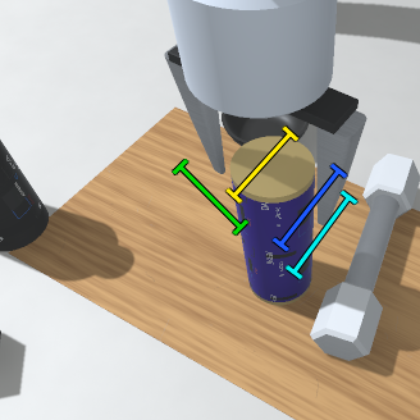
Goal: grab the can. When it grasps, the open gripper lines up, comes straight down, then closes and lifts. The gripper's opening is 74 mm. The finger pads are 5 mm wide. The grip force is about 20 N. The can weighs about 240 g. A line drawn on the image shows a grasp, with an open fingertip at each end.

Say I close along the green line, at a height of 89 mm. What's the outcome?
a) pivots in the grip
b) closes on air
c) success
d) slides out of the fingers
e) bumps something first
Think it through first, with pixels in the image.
Open fingertips: (180, 166) and (240, 227)
Way in: a finger hits the can at (236, 182).
Answer: e
